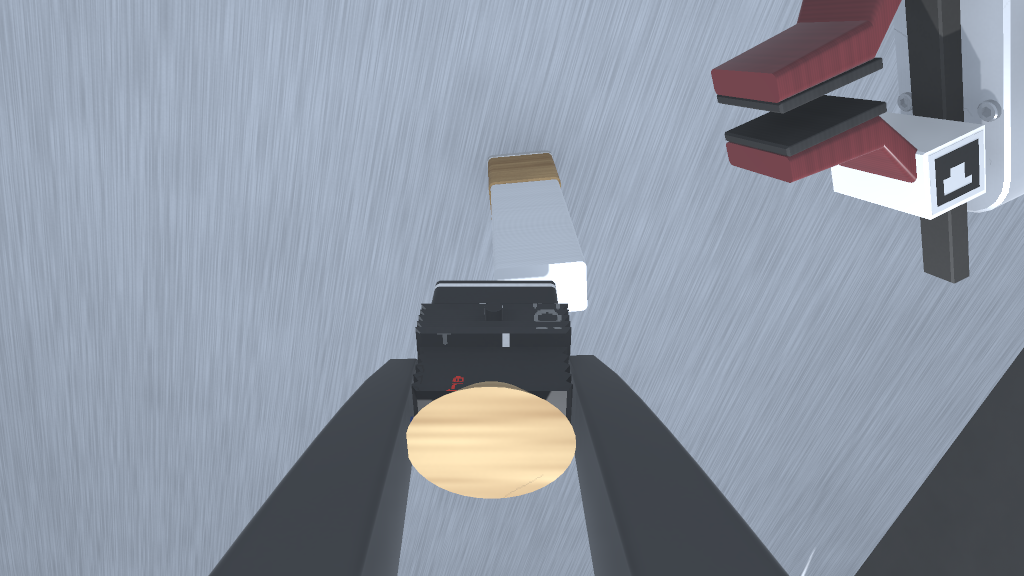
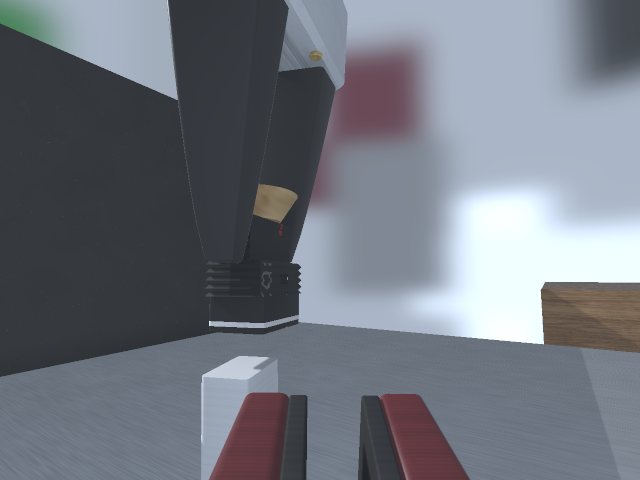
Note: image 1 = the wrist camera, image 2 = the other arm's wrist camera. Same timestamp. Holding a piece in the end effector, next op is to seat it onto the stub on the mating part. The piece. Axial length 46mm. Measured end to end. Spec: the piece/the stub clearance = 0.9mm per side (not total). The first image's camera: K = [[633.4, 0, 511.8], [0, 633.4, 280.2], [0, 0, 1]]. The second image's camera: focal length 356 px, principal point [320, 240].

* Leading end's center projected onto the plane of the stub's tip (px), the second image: [257, 356]
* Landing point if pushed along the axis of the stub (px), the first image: [495, 296]
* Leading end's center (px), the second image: [257, 327]
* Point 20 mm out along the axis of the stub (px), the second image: [242, 300]

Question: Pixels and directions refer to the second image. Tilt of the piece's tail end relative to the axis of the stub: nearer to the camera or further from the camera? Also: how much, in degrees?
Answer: Further, 2.1°

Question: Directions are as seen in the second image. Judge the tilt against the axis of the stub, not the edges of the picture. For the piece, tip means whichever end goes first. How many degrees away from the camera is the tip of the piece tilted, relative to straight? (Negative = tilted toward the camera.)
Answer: -2.1°
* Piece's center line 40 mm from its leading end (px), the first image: [491, 424]
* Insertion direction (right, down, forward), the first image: [-0.04, -0.46, 0.89]
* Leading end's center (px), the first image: [496, 315]

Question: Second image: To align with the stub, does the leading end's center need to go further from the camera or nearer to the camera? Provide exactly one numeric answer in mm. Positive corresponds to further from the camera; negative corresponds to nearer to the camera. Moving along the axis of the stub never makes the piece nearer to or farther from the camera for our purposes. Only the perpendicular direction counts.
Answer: -11
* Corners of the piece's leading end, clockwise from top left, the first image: [435, 279], [555, 279], [553, 348], [439, 348]

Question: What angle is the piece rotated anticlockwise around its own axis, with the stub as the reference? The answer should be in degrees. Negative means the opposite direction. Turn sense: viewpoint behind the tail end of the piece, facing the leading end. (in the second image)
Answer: -4.5
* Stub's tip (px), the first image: [541, 290]
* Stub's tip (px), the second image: [242, 366]
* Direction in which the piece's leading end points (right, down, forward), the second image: [0.00, 0.99, -0.11]

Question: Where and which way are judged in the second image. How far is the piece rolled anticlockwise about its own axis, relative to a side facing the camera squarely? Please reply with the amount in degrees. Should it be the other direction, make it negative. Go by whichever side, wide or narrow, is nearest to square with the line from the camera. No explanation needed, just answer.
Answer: -28.6

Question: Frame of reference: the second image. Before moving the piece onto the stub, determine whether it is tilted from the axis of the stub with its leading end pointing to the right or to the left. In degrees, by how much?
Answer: Left, 1.1°

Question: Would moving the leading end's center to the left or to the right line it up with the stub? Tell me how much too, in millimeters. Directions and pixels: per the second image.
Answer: Left, 5 mm

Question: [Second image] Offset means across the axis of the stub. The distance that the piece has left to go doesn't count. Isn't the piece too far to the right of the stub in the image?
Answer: Yes
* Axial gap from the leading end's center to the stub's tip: 10 mm
